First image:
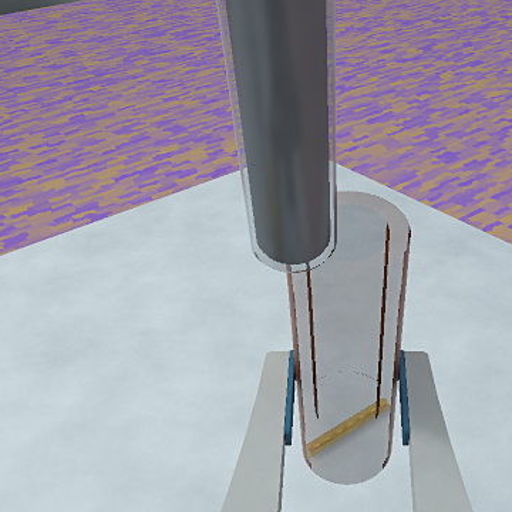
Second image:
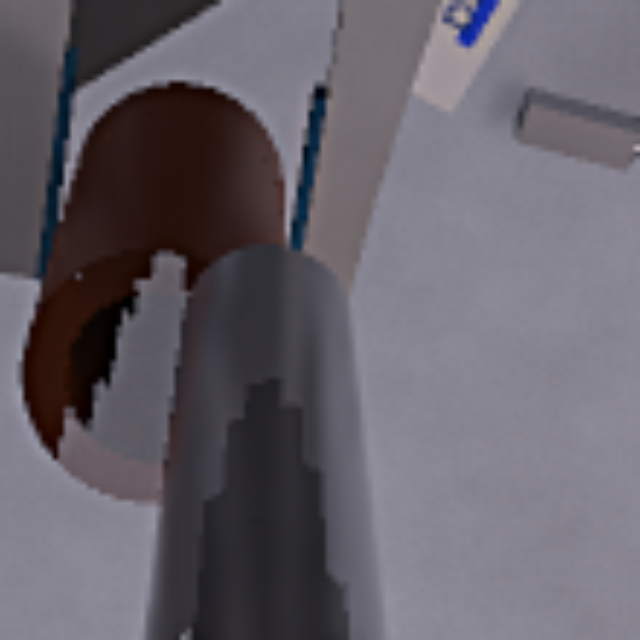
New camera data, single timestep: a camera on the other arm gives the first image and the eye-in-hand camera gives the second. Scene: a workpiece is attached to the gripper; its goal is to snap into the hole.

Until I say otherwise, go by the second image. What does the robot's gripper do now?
Swing the workpiece's back end 2° to the far side, pivoting on its tip. Shift the workpiece 8.3 mm left and 5.5 mm to the far side. Then guide it straight in.
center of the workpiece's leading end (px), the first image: (294, 244)
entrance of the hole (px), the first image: (347, 231)
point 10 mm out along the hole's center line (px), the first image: (347, 179)
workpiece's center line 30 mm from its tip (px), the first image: (280, 59)
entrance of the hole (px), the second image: (153, 378)
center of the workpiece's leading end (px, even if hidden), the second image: (268, 326)
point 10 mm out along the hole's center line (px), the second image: (147, 418)
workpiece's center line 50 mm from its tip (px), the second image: (266, 527)
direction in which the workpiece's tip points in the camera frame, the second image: [0.01, -0.35, 0.94]
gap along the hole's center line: 2.7 mm
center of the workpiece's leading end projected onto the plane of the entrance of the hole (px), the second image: (268, 316)
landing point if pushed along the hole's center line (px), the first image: (295, 258)
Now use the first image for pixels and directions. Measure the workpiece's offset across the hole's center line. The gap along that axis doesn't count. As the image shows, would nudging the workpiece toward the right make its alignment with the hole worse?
No
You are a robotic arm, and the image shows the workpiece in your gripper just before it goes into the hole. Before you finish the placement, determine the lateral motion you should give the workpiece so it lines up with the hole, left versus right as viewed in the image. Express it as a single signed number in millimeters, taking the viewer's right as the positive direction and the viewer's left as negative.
+8.2 mm
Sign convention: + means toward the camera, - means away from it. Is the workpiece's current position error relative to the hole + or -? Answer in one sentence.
The error is +.
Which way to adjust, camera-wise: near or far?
Far.
